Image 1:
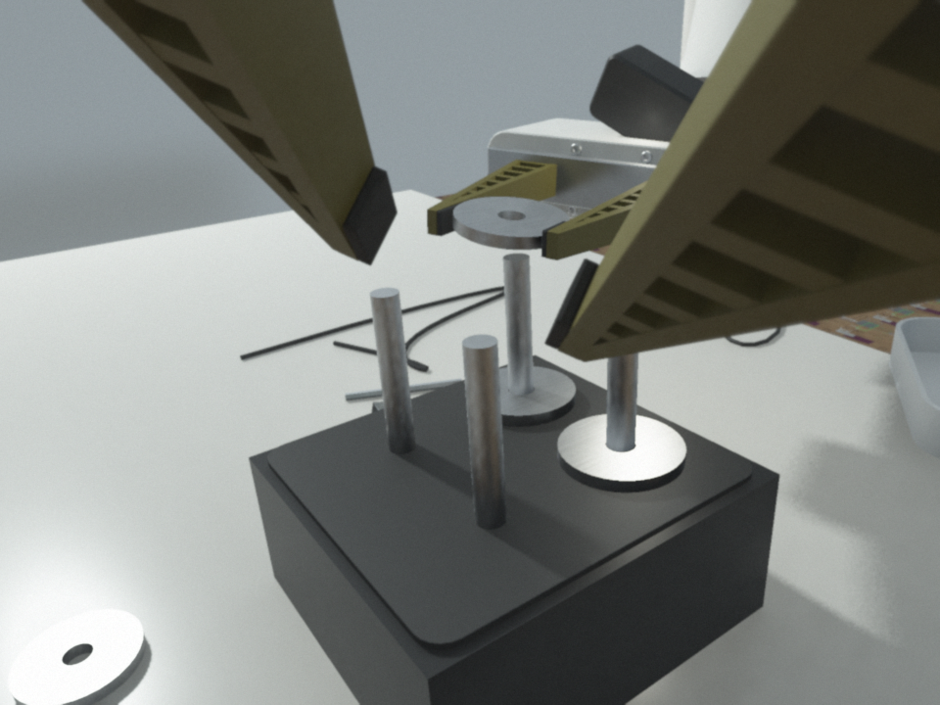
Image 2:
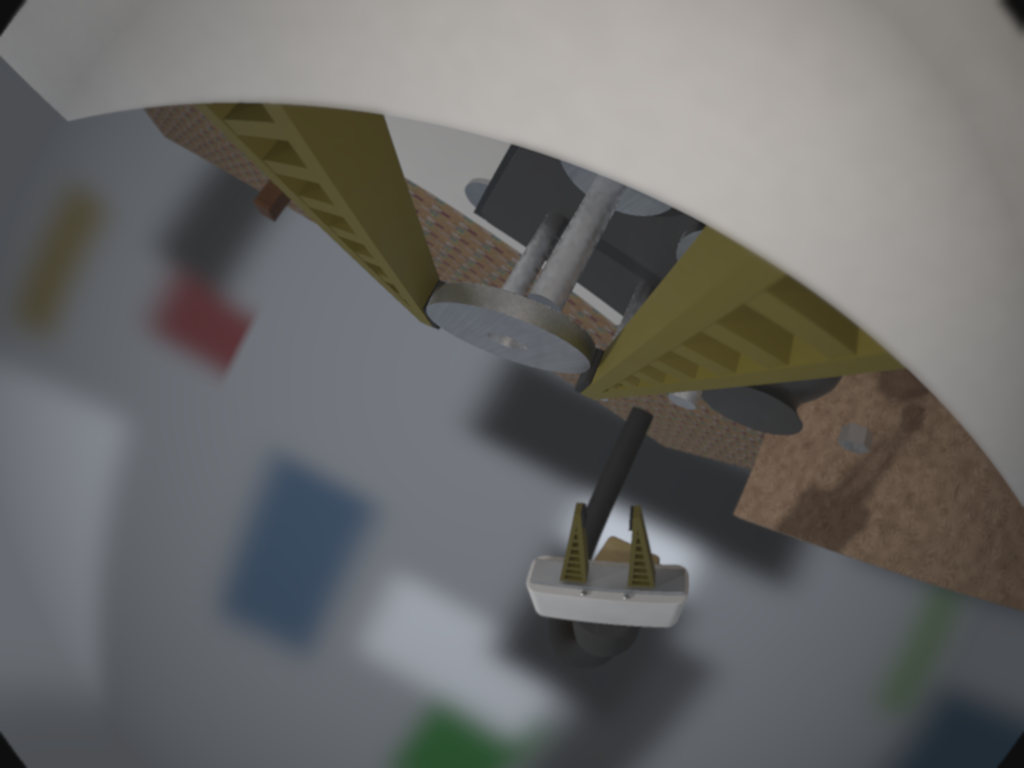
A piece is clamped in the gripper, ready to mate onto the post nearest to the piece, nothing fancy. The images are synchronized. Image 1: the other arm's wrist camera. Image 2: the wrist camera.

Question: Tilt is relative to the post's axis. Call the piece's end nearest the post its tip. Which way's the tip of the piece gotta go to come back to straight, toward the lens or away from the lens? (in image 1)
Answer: Toward
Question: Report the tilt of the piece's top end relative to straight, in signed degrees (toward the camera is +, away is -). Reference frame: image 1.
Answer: +5°
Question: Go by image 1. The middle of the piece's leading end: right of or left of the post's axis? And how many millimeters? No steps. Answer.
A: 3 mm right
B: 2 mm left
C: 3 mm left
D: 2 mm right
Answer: B
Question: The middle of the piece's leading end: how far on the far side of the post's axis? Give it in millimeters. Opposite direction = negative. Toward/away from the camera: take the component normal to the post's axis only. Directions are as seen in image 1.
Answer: 5
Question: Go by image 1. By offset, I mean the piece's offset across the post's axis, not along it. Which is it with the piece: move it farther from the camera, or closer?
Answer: Move it closer to the camera, 5 mm.
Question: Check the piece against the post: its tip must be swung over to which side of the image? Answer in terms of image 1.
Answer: Right
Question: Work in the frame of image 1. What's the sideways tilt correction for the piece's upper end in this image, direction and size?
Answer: Left, 7°
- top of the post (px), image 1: (516,256)
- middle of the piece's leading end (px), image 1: (510,228)
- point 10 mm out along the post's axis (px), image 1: (515,230)
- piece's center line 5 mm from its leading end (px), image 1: (511,215)
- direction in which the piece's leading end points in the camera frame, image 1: [-0.06, 0.87, 0.50]
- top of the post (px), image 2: (544,304)
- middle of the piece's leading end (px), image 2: (513,323)
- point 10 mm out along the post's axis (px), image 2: (526,335)
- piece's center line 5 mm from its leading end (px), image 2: (507,341)
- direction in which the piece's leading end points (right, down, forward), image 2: [0.33, -0.93, 0.13]
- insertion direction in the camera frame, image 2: [0.47, -0.87, 0.13]
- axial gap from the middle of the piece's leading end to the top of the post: 10 mm
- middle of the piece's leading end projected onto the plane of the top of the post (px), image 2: (531,292)
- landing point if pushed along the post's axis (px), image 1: (511,253)
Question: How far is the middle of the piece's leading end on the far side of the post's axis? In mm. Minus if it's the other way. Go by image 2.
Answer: -3
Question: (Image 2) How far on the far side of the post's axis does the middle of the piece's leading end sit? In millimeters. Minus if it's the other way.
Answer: -3
